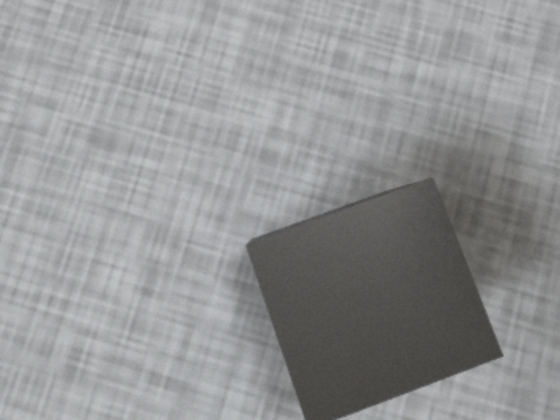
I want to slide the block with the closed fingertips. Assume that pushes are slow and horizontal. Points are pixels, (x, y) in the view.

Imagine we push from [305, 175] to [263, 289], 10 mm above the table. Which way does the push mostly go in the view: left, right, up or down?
down

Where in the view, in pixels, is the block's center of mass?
[356, 287]

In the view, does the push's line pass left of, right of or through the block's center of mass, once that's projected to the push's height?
Left of it

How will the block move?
It slides, and turns counterclockwise by about 40° (seen from above).
